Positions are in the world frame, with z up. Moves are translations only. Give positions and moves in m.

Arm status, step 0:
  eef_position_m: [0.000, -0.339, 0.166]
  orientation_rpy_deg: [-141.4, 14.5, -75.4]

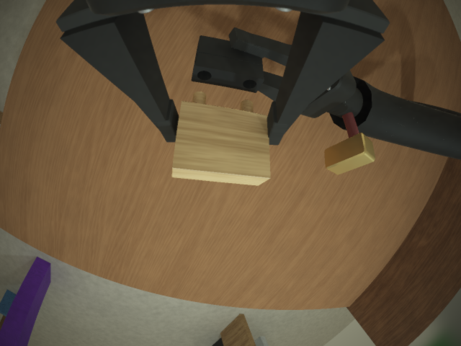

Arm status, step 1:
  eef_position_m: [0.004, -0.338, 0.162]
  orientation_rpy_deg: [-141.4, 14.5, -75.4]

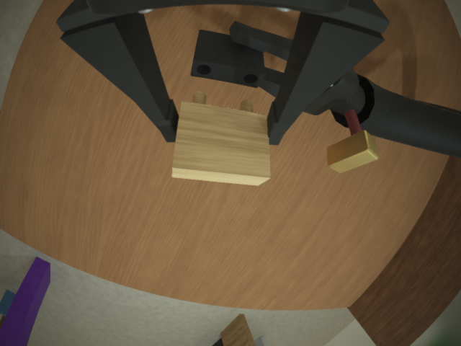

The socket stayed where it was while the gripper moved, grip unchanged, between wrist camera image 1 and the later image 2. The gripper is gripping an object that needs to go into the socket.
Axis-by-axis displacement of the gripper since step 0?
[0.004, 0.001, -0.004]
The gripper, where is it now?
[0.004, -0.338, 0.162]
